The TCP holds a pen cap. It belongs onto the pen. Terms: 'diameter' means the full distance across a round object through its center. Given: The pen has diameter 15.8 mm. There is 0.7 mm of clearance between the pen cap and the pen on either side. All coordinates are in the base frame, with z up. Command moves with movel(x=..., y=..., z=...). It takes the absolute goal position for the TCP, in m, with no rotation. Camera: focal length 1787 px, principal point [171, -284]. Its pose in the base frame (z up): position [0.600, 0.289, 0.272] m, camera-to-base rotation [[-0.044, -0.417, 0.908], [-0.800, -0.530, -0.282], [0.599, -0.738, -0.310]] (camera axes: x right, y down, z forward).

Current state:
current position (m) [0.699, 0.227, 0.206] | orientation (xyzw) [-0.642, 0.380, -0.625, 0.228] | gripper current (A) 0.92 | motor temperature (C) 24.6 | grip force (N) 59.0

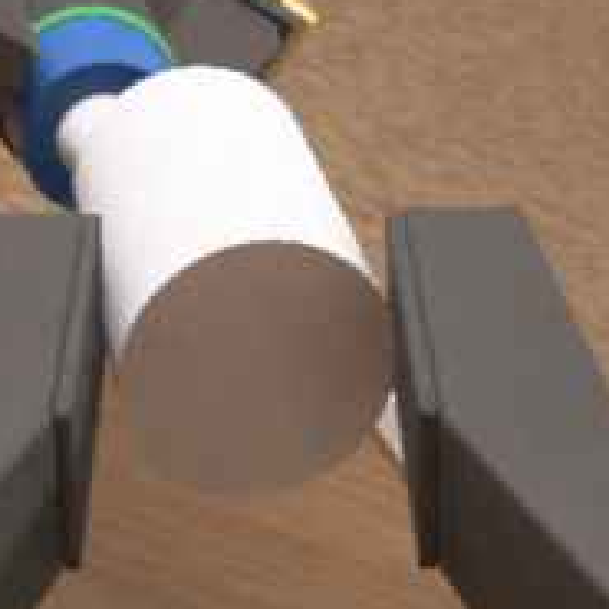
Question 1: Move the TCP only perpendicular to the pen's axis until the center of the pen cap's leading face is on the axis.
movel(x=0.698, y=0.232, z=0.203)
